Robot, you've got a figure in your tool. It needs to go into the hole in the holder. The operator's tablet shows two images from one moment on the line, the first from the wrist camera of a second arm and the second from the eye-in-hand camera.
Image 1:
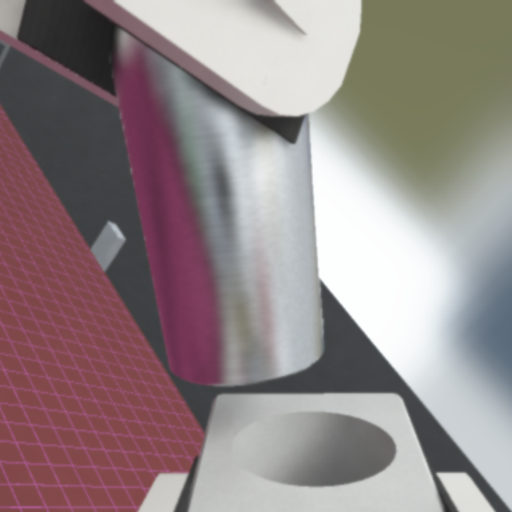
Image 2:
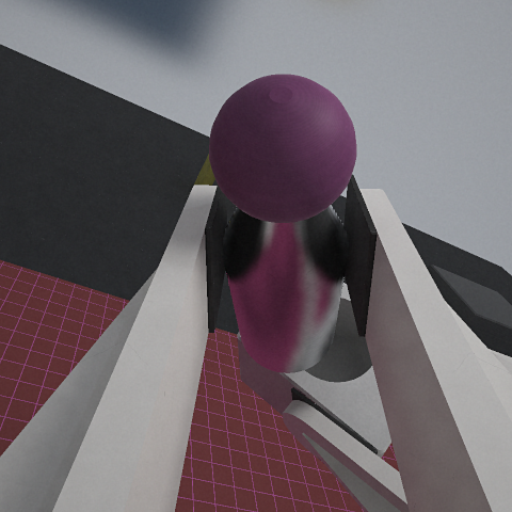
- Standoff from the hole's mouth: 13 mm
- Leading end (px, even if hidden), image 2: [286, 325]
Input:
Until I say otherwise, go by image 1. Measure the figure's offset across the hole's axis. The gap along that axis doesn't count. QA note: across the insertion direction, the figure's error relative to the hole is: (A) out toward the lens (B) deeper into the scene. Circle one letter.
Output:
B
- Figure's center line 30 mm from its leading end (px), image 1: [223, 173]
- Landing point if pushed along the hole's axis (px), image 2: [285, 344]
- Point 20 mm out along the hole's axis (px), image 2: [340, 306]
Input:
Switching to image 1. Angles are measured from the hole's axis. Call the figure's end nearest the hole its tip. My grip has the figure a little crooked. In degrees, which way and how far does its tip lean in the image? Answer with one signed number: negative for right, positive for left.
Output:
-5°
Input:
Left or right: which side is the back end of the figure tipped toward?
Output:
Left
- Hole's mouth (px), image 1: [313, 445]
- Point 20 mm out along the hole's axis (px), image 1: [315, 334]
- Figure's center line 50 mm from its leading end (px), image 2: [284, 235]
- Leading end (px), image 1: [247, 356]
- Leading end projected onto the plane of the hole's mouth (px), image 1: [249, 421]
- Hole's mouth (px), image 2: [333, 336]
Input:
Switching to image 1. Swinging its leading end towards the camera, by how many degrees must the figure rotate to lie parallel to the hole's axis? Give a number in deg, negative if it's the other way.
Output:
0
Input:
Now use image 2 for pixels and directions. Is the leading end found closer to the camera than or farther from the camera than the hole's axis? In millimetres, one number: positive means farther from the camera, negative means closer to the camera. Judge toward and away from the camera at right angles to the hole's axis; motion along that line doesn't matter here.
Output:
-6
